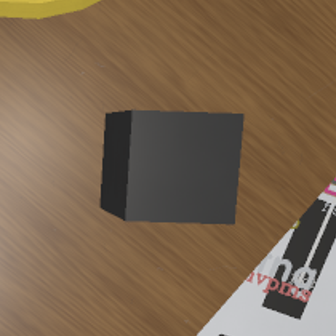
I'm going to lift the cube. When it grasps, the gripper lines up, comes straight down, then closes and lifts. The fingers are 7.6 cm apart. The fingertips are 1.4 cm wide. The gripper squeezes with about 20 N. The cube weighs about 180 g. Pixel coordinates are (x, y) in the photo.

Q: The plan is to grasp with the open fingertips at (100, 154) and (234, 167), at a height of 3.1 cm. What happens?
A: It's held firmly, and lifts cleanly.
